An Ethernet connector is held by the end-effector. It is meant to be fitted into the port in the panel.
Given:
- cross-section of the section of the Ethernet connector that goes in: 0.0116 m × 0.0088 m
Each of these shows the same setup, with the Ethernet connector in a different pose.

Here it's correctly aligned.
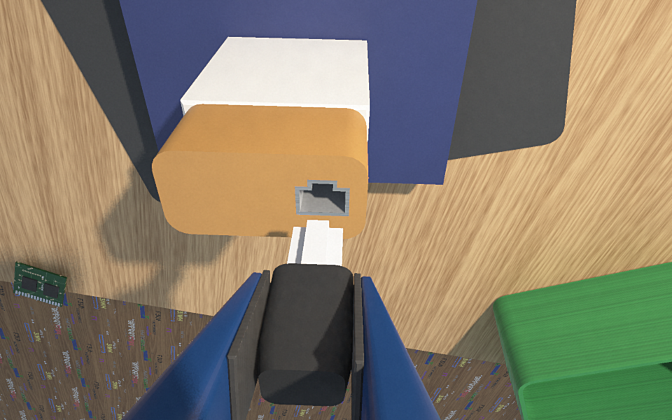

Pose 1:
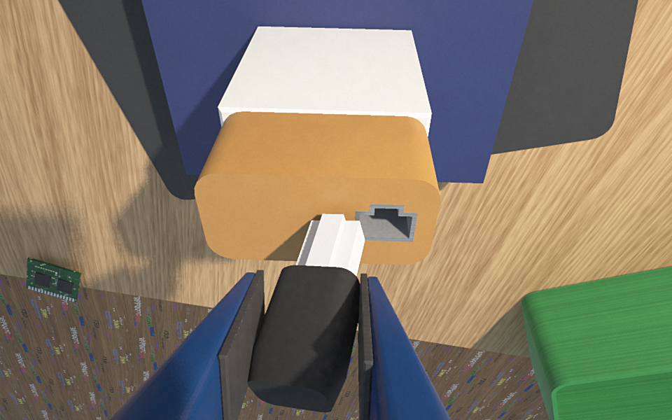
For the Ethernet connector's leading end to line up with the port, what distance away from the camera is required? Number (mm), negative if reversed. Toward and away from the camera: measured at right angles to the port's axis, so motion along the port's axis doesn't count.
+0.6
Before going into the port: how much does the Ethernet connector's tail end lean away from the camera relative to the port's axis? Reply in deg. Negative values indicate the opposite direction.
+7
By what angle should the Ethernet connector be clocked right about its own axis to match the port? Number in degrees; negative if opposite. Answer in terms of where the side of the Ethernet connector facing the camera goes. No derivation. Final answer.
+13
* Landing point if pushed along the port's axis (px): [338, 224]
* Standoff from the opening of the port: 1.5 mm

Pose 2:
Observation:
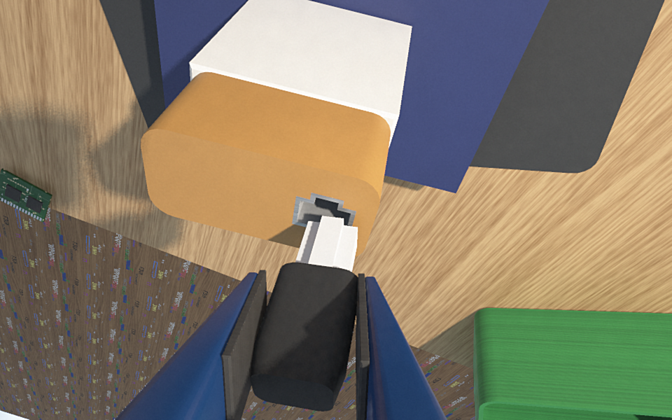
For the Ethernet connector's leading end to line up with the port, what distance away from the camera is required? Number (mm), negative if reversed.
-2.1
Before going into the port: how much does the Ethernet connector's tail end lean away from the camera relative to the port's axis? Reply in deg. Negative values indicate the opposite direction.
0
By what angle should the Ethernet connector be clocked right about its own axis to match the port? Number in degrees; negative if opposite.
+10
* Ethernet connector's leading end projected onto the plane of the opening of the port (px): [334, 226]
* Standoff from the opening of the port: 2.2 mm

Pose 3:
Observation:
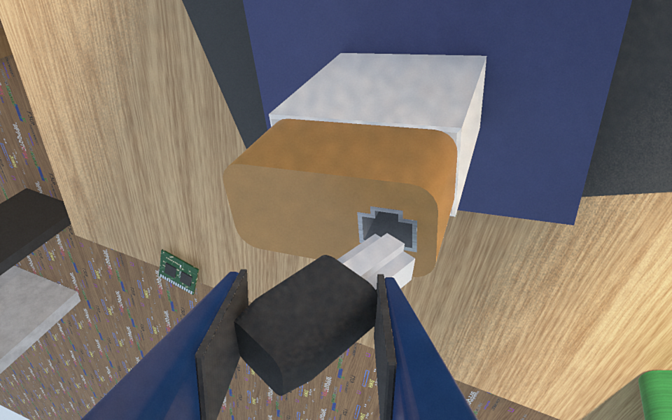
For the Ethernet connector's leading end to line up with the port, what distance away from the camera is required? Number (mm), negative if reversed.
-1.9
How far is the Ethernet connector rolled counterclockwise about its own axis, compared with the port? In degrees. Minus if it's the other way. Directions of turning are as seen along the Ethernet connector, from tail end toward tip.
-7
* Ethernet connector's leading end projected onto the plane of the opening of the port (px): [398, 243]
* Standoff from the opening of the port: 4.6 mm

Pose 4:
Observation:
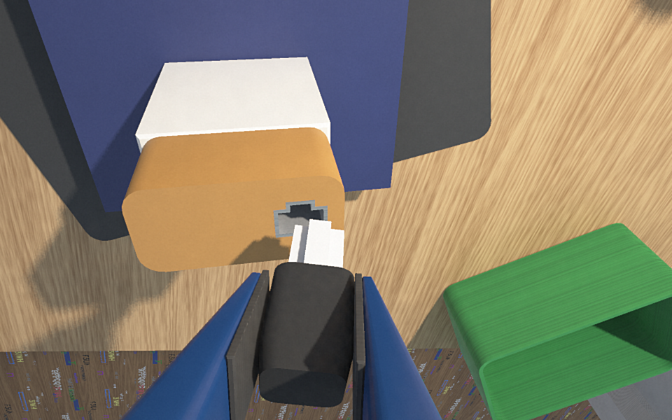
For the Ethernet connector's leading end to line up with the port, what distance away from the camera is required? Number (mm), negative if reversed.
+4.9
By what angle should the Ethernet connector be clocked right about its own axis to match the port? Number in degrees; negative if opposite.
-6
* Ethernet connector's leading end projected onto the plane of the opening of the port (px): [311, 204]
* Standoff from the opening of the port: 13.5 mm

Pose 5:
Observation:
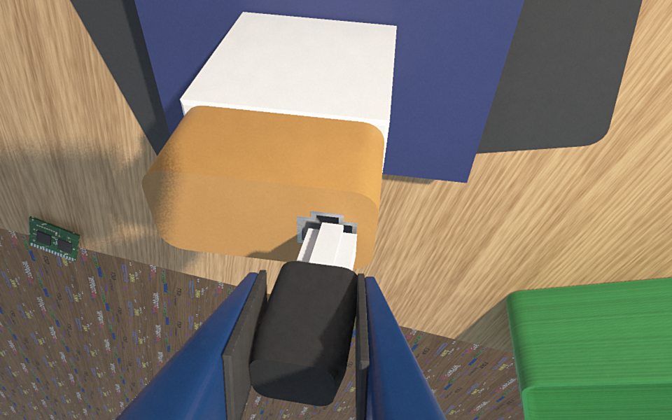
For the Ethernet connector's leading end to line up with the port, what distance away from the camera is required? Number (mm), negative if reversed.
-1.4
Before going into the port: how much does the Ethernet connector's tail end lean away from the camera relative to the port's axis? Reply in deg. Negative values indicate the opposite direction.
-9
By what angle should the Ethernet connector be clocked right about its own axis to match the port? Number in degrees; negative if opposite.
+2
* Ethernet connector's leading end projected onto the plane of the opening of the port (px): [333, 238]
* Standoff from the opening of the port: 1.1 mm

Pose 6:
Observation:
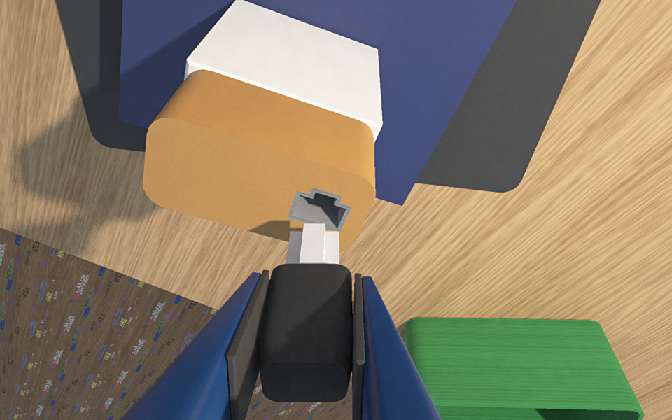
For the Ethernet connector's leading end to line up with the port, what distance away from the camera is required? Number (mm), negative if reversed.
-1.9
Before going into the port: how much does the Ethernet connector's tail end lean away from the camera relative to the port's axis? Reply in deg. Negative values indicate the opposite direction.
-6
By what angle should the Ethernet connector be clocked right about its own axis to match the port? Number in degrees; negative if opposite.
+19
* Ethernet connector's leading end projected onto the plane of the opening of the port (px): [318, 217]
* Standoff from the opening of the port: 8.9 mm

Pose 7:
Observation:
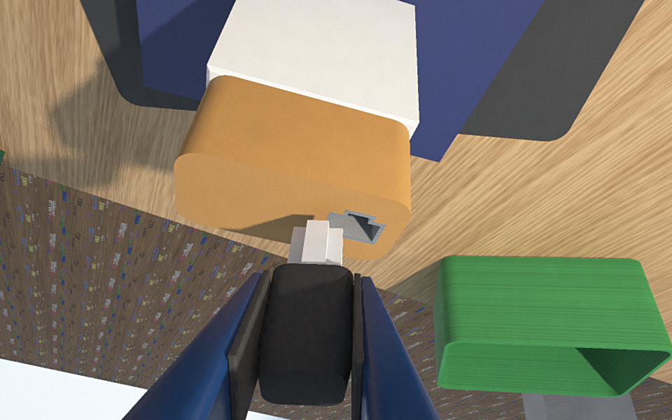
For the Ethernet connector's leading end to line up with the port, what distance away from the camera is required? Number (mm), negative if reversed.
+1.6
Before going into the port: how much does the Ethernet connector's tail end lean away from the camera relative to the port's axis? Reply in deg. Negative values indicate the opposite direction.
-14
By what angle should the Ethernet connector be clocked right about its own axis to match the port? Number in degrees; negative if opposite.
+15
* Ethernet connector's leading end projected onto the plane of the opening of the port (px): [320, 221]
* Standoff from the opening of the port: 4.8 mm
